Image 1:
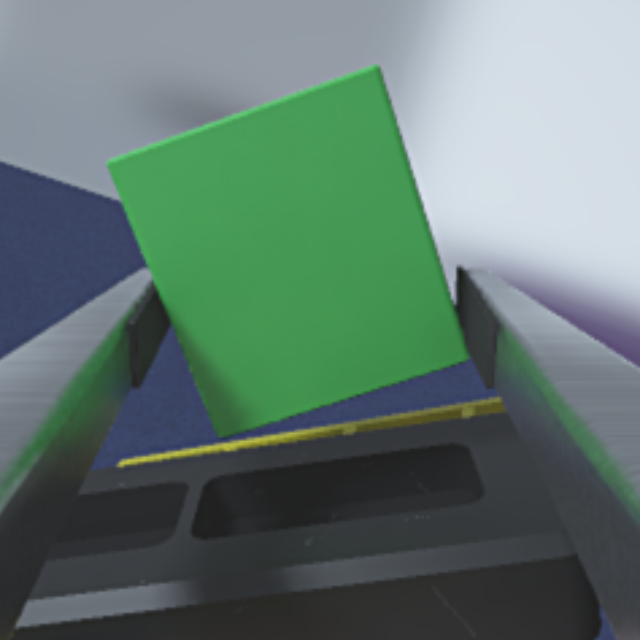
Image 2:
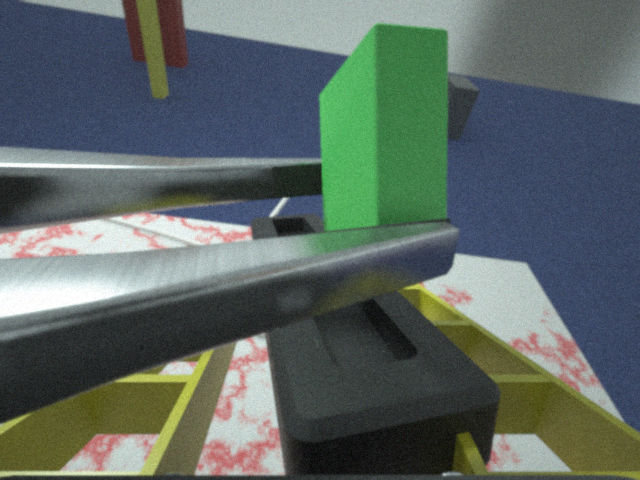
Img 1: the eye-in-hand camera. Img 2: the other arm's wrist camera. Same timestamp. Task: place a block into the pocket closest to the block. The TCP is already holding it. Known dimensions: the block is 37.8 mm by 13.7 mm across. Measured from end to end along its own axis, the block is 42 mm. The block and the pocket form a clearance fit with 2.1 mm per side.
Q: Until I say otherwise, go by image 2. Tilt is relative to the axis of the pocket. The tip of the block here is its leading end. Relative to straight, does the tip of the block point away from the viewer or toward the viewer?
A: toward
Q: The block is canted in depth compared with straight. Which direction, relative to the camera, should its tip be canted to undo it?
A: Away from the camera
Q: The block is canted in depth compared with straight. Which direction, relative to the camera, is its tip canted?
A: Toward the camera
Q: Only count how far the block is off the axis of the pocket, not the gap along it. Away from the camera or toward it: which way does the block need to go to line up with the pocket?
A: away
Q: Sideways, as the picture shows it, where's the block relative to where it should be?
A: Too far right
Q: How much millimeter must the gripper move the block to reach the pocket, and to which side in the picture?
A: 5.7 mm to the left
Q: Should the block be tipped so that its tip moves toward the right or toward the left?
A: Its tip should move toward the left.
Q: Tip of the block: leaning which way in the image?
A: Right
